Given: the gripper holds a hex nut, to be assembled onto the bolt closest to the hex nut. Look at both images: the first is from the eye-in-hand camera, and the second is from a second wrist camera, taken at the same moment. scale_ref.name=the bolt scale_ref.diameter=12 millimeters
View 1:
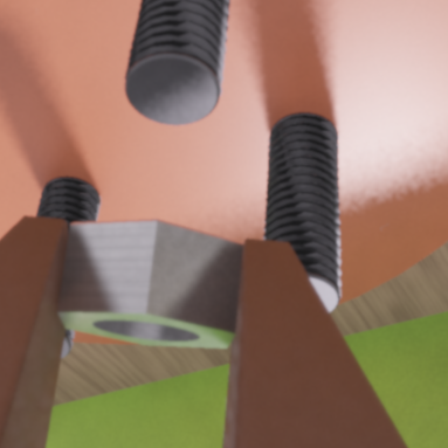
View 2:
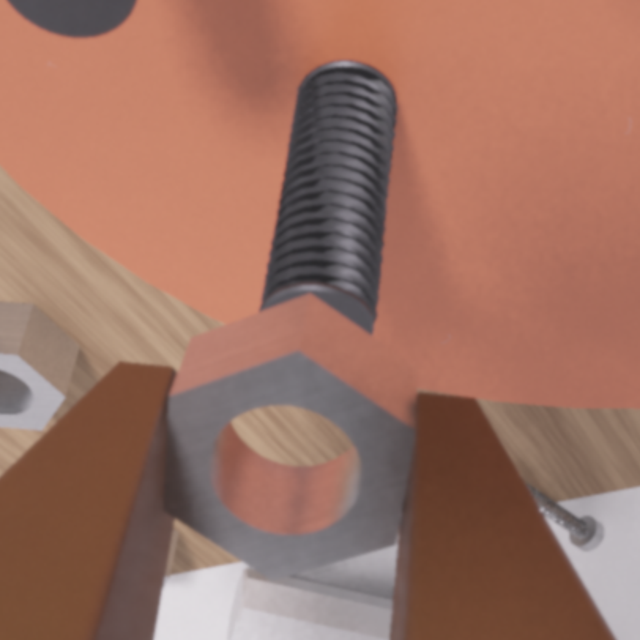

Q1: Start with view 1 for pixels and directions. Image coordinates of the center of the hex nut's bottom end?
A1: [156, 244]
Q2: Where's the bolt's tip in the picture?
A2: [171, 92]
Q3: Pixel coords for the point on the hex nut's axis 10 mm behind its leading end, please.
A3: [146, 329]
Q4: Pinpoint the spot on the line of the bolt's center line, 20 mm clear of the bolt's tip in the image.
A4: [152, 220]
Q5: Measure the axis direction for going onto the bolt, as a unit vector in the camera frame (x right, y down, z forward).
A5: [0.15, -0.76, 0.63]
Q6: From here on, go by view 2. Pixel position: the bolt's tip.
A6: [316, 325]
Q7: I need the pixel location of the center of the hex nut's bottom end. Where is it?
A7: [297, 406]
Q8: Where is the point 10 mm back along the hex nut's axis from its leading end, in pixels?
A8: [284, 470]
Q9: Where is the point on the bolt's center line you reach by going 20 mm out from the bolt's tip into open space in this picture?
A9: [292, 496]
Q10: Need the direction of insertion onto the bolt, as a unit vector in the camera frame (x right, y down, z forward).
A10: [0.15, -0.79, 0.60]
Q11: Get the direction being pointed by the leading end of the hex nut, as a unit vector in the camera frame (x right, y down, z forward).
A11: [0.15, -0.48, 0.87]
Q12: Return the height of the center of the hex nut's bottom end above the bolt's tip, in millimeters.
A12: 16.3 mm
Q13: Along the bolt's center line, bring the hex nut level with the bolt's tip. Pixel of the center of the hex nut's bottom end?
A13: [316, 267]
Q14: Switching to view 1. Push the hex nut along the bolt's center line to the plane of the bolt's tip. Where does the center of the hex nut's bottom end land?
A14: [170, 144]
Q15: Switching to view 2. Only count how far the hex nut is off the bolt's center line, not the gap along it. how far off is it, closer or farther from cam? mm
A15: closer, 8.7 mm
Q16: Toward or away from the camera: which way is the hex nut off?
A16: Toward the camera
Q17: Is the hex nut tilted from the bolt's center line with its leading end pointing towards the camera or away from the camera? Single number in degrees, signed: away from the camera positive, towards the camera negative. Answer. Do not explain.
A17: +24
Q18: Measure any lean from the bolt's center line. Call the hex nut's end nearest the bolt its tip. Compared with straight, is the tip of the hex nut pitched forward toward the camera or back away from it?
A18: The tip is pitched back away from the camera.
